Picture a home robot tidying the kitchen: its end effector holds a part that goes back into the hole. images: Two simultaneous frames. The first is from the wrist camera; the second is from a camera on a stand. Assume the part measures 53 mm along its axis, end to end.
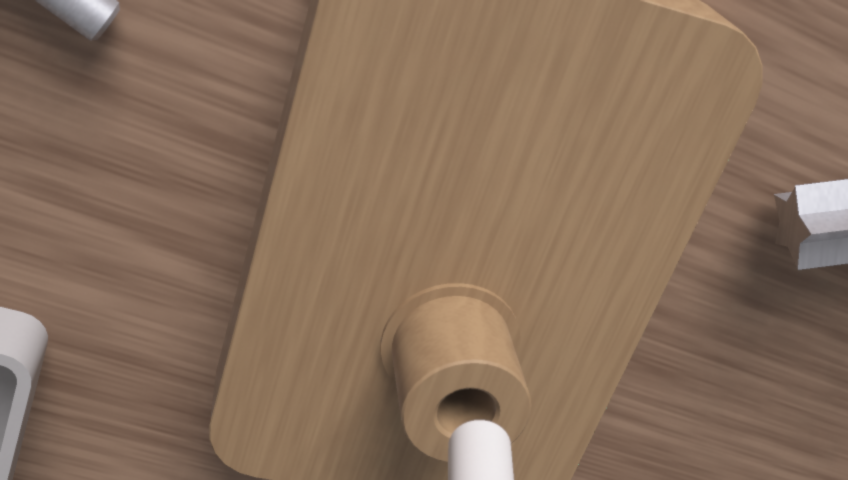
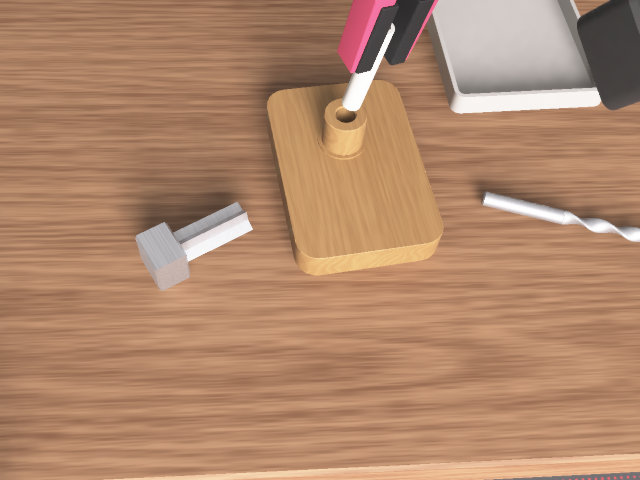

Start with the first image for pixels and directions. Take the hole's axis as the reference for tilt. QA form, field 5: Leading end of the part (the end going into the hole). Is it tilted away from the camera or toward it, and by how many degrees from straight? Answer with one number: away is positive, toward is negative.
8°

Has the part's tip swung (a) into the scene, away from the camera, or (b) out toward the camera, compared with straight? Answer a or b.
a

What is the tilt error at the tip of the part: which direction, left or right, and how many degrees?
Right, 7°

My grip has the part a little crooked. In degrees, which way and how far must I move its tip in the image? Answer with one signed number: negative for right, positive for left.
7°

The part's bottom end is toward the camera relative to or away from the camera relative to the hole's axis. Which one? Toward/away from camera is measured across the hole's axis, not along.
toward

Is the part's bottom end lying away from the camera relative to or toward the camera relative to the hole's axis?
toward

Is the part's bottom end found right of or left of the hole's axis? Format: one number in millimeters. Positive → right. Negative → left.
1

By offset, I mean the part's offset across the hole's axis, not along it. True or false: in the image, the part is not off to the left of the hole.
True

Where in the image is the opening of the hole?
(467, 414)

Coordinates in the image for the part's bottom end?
(479, 446)

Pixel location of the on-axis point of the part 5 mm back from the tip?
(480, 466)

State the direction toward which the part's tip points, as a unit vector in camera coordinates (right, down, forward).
[0.03, -0.40, 0.92]

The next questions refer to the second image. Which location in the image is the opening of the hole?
(345, 114)

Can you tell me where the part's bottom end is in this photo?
(351, 103)

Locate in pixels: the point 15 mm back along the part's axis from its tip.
(359, 83)

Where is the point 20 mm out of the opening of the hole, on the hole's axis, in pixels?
(349, 87)

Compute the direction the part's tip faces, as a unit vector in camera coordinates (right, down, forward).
[-0.24, 0.48, 0.85]

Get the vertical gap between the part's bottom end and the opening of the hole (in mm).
12 mm

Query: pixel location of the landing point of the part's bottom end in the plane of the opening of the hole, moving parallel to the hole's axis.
(348, 118)

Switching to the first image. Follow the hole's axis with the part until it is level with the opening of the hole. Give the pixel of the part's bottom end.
(467, 398)
